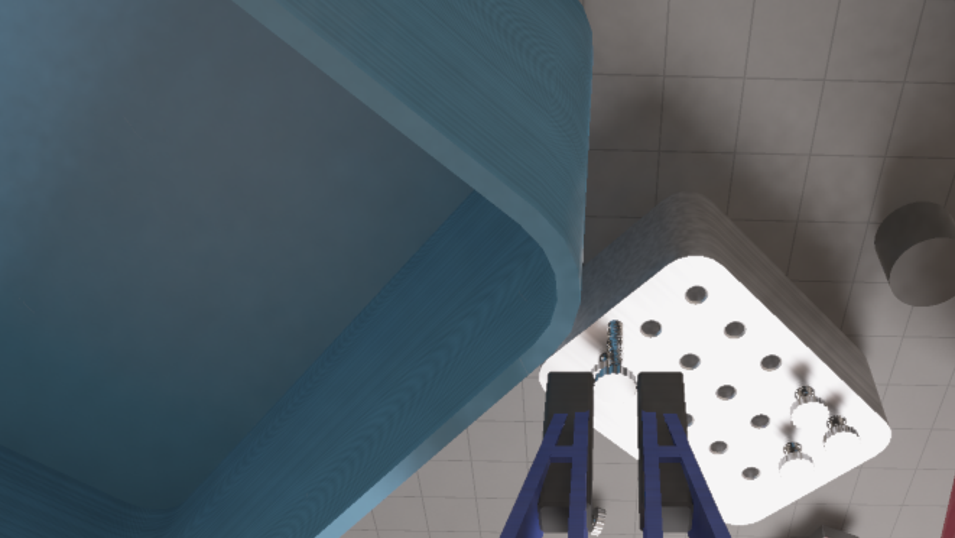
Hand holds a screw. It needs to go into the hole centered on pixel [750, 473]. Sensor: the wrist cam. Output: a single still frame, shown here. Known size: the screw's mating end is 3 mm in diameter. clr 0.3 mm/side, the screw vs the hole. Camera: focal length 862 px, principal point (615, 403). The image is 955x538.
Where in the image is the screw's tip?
(615, 325)
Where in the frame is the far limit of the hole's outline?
(751, 479)
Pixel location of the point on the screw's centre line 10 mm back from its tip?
(615, 363)
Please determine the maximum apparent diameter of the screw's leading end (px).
17
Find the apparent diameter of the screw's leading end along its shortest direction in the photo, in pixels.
13
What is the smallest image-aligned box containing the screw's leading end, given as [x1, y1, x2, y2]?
[607, 318, 623, 331]
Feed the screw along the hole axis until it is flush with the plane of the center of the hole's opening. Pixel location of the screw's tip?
(615, 313)
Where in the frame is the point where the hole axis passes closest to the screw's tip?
(752, 485)
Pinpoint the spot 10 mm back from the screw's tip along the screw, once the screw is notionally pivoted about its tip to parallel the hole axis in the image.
(615, 361)
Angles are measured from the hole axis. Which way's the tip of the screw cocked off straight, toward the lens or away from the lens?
Toward
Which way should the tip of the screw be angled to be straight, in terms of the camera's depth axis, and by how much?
Away from the camera, 3°
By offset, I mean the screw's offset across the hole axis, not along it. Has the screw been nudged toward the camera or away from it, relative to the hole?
Toward it
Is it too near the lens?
Yes
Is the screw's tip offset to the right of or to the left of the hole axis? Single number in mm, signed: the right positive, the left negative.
-24
